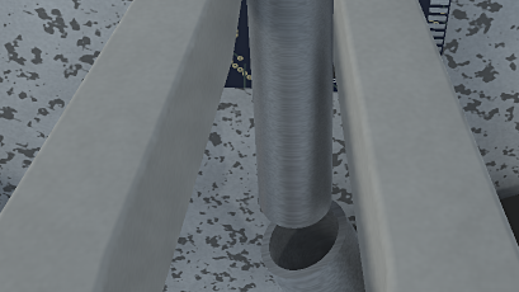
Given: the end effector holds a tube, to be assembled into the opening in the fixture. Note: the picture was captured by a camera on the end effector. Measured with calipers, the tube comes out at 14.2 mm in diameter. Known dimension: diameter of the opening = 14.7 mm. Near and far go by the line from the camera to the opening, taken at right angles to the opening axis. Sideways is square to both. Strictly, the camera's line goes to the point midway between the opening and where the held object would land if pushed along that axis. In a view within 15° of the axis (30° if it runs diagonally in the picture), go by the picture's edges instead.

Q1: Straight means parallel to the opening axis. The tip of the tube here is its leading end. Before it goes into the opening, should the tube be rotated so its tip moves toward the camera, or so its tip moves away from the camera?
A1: It should be rotated so its tip moves toward the camera.
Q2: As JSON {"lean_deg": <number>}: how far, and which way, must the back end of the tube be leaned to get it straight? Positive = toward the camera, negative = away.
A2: {"lean_deg": -11}
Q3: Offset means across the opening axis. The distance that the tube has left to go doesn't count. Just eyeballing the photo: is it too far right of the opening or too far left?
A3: It's too far right.
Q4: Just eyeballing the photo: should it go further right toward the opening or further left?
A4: It should go further left.
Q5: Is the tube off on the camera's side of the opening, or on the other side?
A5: the other side
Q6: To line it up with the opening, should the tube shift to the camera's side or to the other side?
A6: the camera's side
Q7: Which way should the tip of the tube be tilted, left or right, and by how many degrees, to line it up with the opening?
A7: Right, 20 degrees
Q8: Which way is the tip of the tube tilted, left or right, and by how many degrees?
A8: Left, 20 degrees
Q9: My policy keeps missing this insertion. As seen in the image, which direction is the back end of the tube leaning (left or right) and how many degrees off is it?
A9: Right, 20 degrees
